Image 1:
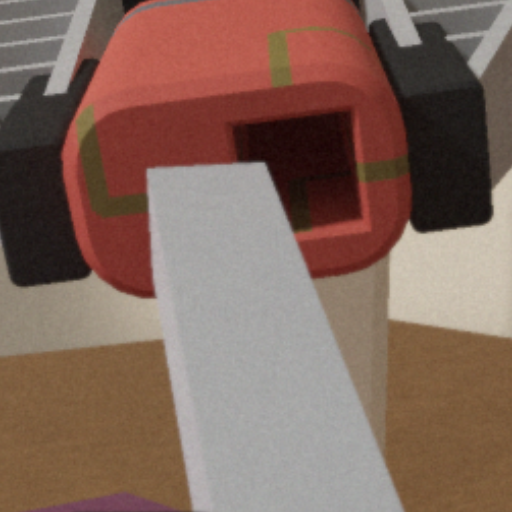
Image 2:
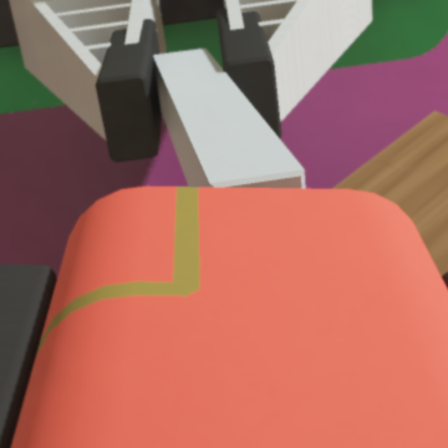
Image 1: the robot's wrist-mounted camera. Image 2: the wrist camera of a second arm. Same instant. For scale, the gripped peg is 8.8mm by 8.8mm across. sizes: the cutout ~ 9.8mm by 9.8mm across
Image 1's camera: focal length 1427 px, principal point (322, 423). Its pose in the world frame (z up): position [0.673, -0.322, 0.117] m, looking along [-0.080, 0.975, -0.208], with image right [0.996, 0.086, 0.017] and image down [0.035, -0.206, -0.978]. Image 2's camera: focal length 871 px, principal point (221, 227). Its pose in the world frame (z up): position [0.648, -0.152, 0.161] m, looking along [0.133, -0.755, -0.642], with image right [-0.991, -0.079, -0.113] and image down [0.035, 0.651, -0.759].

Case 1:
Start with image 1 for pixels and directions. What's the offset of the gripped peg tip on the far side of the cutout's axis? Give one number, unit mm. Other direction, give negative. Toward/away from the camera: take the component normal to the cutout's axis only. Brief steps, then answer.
Image 1: tip at (207, 218), cutout at (299, 177)
Image 2: tip at (262, 222), cutout at (181, 279)
Let g be the gap along the axis, d the offset away from image 1's camera, and s the offset to the right in image 1
s ≈ -7.4 mm
In image 1 it looks 2.2 mm out along the axis: 0.27 g + 0.96 d + 0.11 s = 2.2
In image 2 it looks 5.4 mm out along the axis: 0.5 g - 0.86 d - 0.12 s = 5.4
Solving: g = 9.7 mm, d = 0.4 mm
So: 0.4
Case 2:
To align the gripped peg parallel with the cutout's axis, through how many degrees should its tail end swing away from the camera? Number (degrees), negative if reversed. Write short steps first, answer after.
Tip at (207, 218)
30 mm back along its center line: (260, 411)
If it were straight, that would be at (194, 373)
The difference has a component of 41.0 px away from the camera
At about 15.63 px/mm, that's 41.0 / 15.63 = 2.6 mm
Its tail end leans asin(2.6 / 30) = 5° that way, so its tip points toward the camera
So: -5
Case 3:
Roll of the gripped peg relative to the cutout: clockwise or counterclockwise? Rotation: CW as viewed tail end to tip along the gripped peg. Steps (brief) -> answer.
Across its tip, its midline runs from (155, 221) to (258, 215)
Matched to the cutout, that would run from (156, 227) to (258, 209)
So it's rolled about 7° clockwise
So: clockwise
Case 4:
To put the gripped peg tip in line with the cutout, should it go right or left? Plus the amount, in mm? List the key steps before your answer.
Tip at (207, 218), cutout at (299, 177)
Gap along the axis ≈ 9.8 mm
Pushed straight in, it lands at (210, 182)
Its miss has a component of 89.0 px left
Scale that way ≈ 12.1 px/mm
Offset = 89.0 / 12.1 = 7.4 mm
So: 7.4 mm right
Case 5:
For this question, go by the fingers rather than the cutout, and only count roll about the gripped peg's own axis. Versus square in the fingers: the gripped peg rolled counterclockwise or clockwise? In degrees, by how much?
2° counterclockwise
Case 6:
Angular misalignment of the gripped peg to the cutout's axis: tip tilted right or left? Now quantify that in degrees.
7° left
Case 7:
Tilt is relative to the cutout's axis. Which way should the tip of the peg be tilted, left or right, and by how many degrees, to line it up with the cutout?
Right, 7 degrees
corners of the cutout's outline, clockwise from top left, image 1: (231, 127), (351, 111), (364, 226), (249, 241)
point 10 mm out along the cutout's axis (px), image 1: (303, 213)
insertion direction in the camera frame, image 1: [-0.05, -0.43, 0.90]
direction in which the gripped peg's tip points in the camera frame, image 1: [-0.17, -0.50, 0.85]
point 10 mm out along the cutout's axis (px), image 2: (182, 226)
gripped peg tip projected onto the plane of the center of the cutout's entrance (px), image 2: (270, 274)
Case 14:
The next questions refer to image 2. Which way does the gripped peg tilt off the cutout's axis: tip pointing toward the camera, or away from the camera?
toward
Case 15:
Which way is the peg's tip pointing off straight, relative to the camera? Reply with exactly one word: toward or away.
toward
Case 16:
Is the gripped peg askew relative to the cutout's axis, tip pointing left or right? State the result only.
right
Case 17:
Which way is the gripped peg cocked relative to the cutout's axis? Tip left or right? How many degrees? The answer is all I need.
7° right
